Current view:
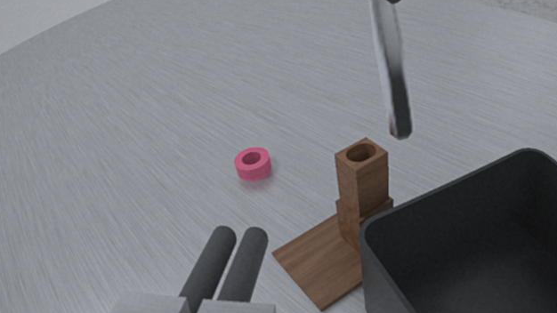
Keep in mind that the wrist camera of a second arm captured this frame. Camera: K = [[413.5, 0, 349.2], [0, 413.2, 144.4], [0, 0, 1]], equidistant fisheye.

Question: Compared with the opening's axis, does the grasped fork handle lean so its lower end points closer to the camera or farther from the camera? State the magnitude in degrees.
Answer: 1° closer
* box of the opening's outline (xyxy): [345, 143, 376, 162]
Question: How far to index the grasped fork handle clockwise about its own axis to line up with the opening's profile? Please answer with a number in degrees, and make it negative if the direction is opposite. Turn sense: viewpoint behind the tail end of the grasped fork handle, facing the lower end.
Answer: -26
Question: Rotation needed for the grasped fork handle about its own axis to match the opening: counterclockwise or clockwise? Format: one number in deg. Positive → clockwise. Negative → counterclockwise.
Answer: -26
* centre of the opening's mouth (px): (361, 152)
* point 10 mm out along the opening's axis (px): (360, 137)
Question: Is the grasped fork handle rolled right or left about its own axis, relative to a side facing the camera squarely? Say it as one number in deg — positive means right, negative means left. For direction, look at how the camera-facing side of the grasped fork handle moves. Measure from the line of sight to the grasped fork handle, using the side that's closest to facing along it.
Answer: +13
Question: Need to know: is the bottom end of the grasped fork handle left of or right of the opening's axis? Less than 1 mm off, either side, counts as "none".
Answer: right
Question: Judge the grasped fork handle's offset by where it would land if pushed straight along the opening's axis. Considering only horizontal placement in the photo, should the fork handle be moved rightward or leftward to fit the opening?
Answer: It should be moved leftward.
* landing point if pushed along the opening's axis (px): (402, 151)
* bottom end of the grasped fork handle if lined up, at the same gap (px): (360, 137)
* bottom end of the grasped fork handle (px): (403, 136)
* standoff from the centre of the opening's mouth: 10 mm
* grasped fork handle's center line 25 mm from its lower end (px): (396, 94)
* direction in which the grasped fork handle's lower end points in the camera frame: [0.19, 0.79, 0.58]
